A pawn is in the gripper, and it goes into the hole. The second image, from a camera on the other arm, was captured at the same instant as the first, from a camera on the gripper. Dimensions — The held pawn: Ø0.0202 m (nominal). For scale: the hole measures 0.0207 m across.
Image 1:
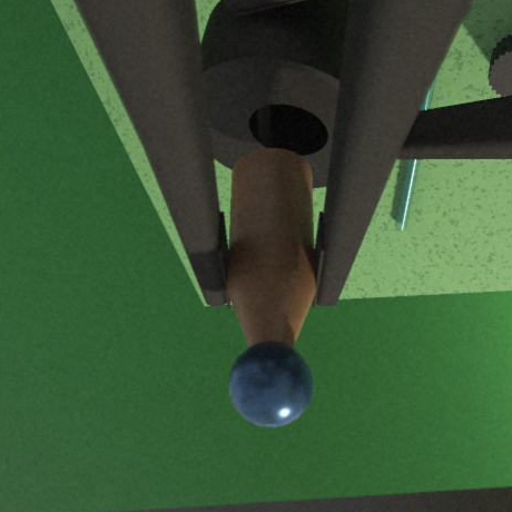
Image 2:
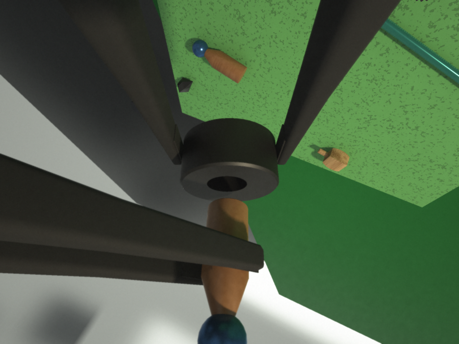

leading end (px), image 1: [271, 174]
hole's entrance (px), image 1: [288, 131]
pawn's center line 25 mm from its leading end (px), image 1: [271, 259]
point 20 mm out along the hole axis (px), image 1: [272, 199]
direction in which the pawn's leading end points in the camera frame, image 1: [0.01, -0.90, 0.43]
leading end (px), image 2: [227, 208]
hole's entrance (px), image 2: [227, 184]
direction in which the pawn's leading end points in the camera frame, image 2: [0.03, -0.77, 0.63]
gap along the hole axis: 12.2 mm
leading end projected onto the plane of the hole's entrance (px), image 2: [228, 186]
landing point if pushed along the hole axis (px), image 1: [281, 133]

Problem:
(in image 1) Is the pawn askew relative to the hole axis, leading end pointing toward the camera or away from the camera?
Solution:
away

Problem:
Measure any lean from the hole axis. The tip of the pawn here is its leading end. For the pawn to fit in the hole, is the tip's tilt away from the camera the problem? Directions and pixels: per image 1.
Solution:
Yes

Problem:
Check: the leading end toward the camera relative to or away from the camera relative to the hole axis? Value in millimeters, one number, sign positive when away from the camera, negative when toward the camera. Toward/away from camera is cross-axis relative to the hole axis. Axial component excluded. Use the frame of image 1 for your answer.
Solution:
1.6

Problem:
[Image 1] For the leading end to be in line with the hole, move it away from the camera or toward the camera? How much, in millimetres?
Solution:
1.6 mm toward

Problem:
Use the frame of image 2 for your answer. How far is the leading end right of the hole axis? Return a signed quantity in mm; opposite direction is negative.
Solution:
0.5
